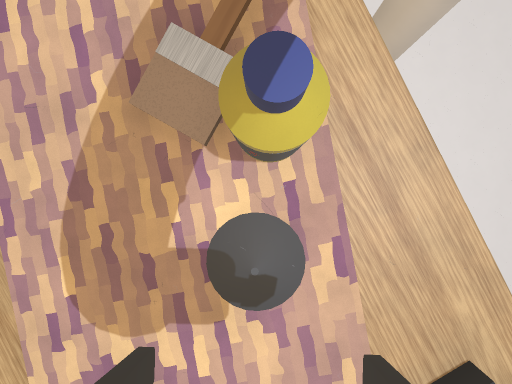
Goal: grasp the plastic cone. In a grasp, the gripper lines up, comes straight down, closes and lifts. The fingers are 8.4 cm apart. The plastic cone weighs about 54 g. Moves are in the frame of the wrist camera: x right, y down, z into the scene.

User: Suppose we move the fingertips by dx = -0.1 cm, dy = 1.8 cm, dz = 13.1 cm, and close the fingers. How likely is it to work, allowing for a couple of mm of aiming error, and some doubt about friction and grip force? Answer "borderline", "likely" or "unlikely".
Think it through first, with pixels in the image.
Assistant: Open fingertips: [201, 304] and [309, 308]
Their height above the table: 1.9 cm
Way in: clear.
Between the pads: nothing. They close 0.5 cm short of it.
Answer: unlikely
